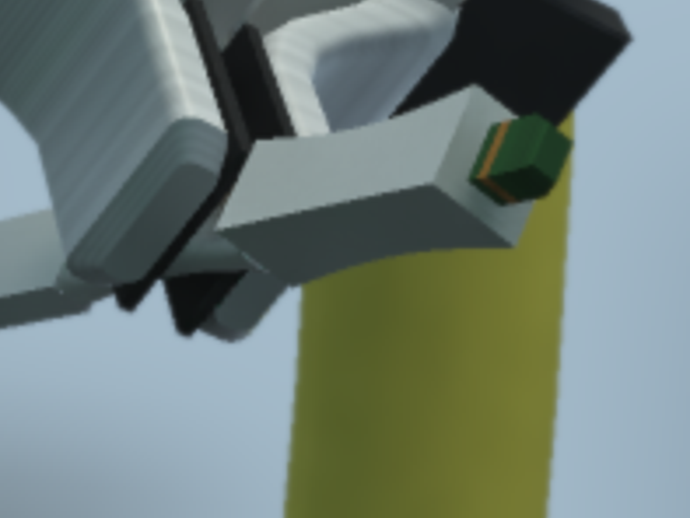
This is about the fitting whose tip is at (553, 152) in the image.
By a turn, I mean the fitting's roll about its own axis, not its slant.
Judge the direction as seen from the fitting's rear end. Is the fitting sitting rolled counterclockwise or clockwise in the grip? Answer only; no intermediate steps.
Counterclockwise
